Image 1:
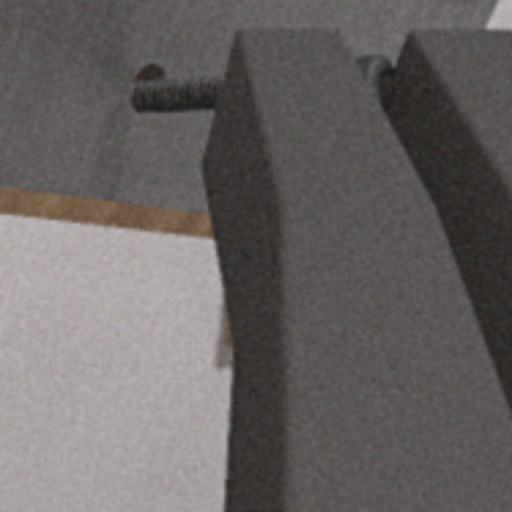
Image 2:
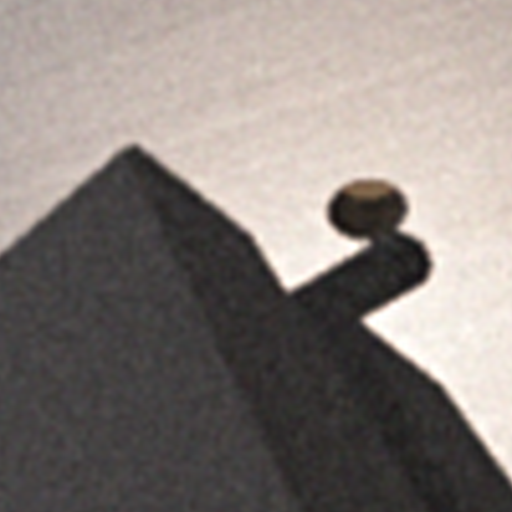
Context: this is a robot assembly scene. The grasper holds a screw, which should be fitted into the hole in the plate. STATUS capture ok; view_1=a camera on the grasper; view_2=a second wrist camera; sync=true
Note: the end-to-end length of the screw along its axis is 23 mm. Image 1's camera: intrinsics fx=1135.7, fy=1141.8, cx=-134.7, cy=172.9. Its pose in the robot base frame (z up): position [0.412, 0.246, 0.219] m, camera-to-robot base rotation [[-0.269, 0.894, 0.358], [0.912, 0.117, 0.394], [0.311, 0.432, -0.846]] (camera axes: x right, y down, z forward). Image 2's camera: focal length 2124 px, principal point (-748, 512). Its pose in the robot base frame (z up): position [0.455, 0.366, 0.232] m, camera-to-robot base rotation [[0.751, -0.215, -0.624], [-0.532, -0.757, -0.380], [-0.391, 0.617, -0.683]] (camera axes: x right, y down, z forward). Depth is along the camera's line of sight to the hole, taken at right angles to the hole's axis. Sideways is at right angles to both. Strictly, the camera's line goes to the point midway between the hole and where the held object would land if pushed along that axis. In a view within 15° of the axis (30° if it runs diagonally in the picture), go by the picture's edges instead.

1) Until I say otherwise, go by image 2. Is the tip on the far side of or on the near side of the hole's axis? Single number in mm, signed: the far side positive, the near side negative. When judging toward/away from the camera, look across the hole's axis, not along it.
1.5
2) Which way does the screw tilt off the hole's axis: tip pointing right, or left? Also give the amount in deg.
right, 31 degrees
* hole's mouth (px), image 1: (148, 81)
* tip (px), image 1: (138, 97)
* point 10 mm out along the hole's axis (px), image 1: (209, 124)
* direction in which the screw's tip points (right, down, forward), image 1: [-0.65, -0.01, 0.76]
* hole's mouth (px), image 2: (366, 210)
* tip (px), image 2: (405, 259)
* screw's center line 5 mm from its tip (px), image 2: (340, 296)
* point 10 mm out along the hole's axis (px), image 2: (359, 328)
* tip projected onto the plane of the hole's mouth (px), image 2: (406, 236)
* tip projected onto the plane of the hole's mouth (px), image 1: (127, 89)
